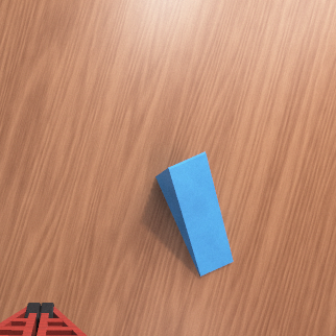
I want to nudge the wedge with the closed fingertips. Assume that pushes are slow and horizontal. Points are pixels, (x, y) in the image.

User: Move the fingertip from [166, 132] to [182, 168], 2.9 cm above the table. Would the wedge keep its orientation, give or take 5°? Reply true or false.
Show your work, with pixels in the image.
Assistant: In the image, it goes mostly down.
The center of mass is at [192, 202]. Projected to the push's height, it's at [197, 201].
The push's line passes through the center of mass.
Pushing down, through the center of mass, slides it with almost no turn.
Answer: true
